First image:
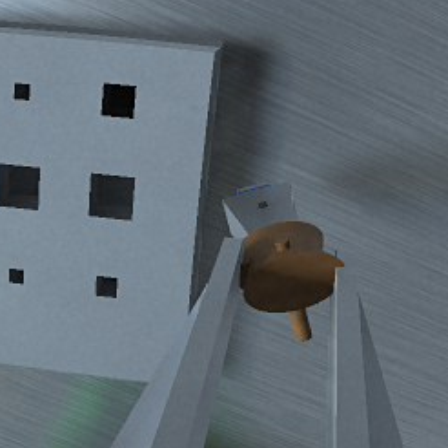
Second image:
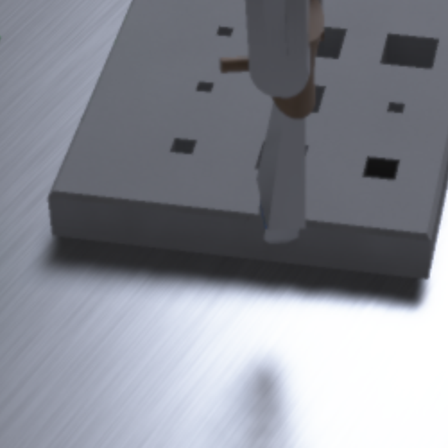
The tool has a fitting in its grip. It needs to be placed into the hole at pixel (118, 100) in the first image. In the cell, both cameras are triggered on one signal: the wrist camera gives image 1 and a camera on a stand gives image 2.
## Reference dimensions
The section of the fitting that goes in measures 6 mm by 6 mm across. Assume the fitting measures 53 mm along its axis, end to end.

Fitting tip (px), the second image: (277, 237)
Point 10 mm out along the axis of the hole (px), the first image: (108, 111)
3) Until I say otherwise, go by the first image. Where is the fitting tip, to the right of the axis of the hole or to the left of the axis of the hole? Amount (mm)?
Right, 25.4 mm
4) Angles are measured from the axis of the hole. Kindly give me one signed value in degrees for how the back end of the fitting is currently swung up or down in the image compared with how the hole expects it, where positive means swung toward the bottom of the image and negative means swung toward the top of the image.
-5°
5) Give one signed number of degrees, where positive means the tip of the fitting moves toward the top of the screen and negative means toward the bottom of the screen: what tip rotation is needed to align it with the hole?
5
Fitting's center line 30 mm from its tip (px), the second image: (289, 116)
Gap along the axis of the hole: 4.5 mm
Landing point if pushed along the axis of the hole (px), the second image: (277, 255)
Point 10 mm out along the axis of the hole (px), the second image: (382, 126)
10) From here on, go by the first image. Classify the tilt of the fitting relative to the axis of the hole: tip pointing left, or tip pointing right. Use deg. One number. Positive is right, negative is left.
-7
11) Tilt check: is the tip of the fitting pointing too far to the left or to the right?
left
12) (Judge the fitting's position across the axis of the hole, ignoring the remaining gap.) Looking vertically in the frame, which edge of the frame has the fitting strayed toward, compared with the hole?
The bottom edge
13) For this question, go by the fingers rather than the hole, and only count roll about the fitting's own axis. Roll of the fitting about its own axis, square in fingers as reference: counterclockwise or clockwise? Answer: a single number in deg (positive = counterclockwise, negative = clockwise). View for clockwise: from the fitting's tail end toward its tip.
20
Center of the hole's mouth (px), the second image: (381, 168)
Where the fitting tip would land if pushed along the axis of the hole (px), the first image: (255, 190)
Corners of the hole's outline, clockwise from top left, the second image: (367, 156), (400, 159), (395, 180), (362, 176)
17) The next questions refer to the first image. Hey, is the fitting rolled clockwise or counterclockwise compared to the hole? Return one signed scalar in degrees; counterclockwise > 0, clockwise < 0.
21
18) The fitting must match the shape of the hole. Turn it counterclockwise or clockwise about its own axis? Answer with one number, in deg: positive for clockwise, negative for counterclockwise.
21
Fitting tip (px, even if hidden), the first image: (255, 197)
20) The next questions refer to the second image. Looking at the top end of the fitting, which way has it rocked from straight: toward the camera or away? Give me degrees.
Toward the camera, 7°
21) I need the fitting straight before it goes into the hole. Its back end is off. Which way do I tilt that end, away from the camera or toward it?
Away from the camera.
